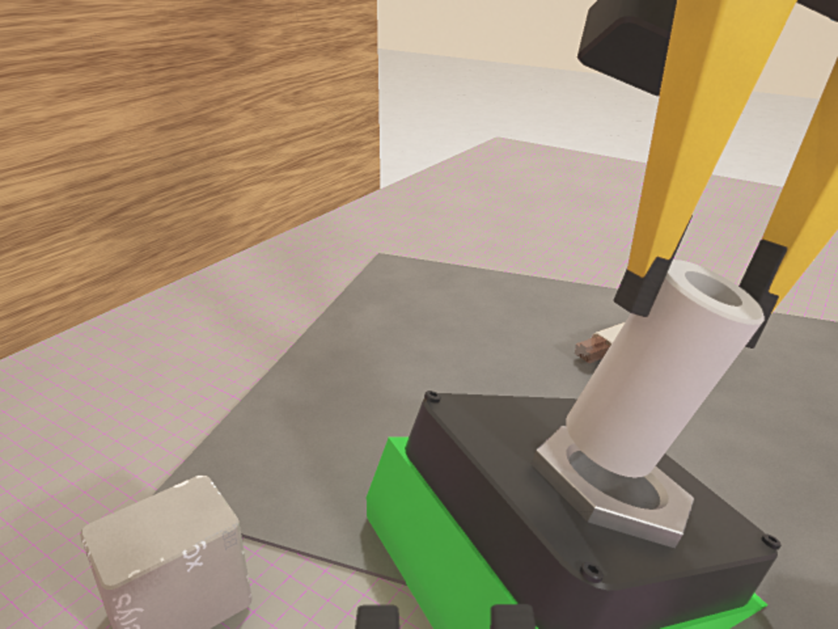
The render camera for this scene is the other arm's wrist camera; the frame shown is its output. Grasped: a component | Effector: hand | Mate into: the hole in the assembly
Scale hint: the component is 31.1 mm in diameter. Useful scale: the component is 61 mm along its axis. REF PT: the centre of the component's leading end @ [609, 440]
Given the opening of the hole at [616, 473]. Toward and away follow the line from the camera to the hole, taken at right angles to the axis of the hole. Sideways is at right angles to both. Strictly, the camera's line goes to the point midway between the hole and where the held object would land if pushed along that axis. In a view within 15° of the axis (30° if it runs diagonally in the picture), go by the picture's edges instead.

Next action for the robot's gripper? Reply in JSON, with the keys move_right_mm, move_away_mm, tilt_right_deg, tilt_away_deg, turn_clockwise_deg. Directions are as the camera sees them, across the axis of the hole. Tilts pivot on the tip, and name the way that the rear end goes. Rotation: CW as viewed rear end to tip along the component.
{"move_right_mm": 6.6, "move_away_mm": 9.7, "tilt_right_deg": -6, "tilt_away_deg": 10, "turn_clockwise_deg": 0}
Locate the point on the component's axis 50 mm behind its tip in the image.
[692, 318]
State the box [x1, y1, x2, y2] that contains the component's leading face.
[566, 407, 653, 477]
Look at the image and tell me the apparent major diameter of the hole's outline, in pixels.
102 px
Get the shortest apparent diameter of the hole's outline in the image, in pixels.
38 px
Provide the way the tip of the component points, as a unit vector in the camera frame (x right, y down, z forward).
[-0.33, 0.80, 0.50]
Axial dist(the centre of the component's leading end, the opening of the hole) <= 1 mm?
No
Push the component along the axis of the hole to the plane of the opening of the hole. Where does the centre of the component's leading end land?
[592, 474]
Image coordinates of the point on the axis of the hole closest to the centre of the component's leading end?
[633, 440]
